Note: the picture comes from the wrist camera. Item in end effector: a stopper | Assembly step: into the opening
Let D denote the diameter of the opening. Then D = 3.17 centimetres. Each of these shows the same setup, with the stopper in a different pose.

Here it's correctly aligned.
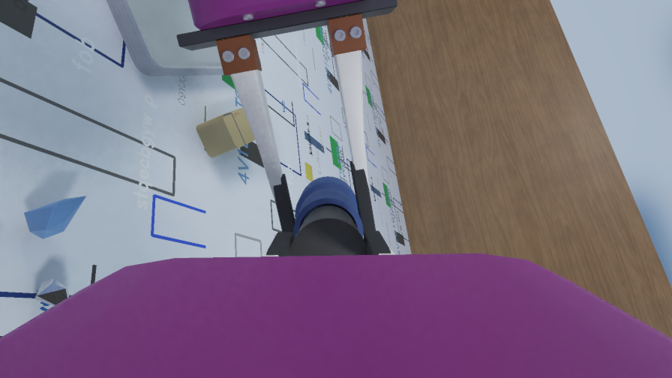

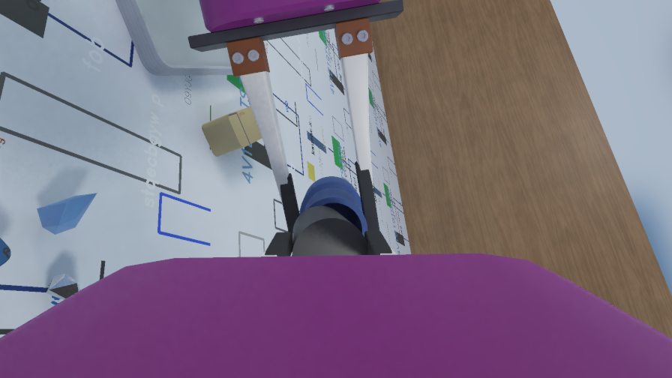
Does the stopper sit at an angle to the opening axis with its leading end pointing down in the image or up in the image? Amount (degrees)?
0 degrees
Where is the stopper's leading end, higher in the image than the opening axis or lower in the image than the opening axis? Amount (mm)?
0 mm
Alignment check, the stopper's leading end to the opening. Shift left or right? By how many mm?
right, 7 mm

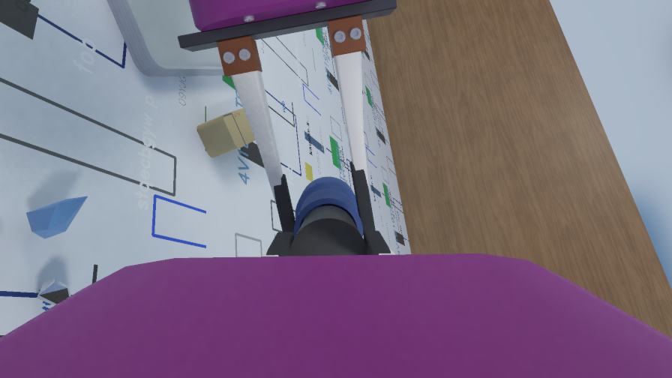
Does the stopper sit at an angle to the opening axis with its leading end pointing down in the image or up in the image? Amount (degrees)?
0 degrees
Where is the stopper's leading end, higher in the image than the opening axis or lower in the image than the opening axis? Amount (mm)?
0 mm
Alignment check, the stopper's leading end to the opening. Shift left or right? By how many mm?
0 mm

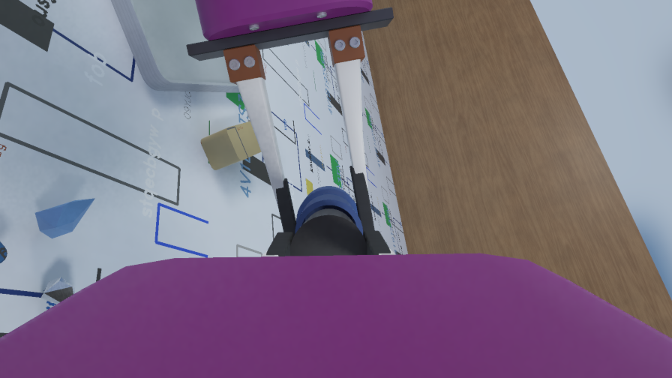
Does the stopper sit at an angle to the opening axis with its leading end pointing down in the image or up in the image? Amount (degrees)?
0 degrees
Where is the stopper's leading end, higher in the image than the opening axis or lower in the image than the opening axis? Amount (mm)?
0 mm
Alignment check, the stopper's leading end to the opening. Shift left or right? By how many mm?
0 mm

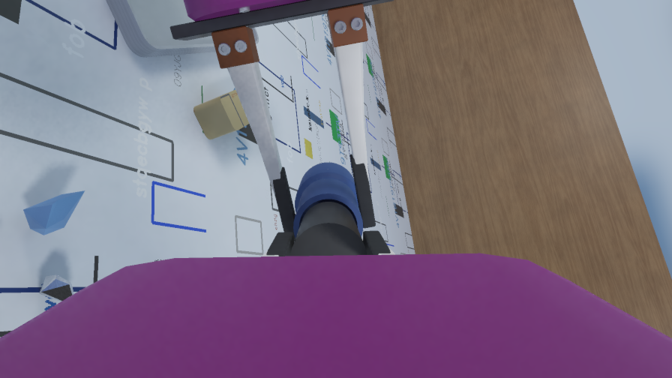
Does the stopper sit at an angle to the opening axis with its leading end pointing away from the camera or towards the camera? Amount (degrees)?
0 degrees
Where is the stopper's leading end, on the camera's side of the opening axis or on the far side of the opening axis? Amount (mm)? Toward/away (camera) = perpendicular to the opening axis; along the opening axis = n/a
0 mm
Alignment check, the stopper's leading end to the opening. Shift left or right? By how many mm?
0 mm

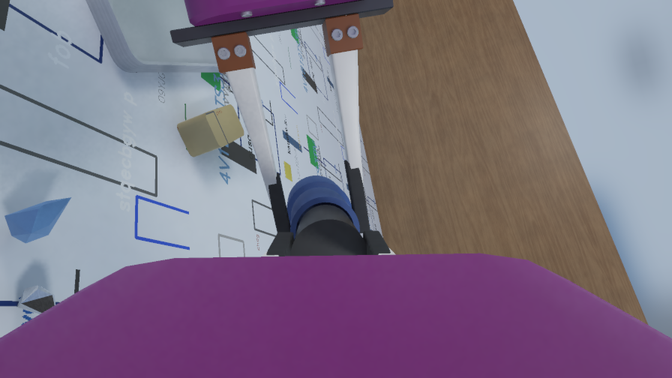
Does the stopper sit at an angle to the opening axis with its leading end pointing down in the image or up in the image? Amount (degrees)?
up, 1 degree
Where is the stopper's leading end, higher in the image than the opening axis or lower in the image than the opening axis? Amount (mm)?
0 mm
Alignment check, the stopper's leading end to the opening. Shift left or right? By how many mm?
0 mm
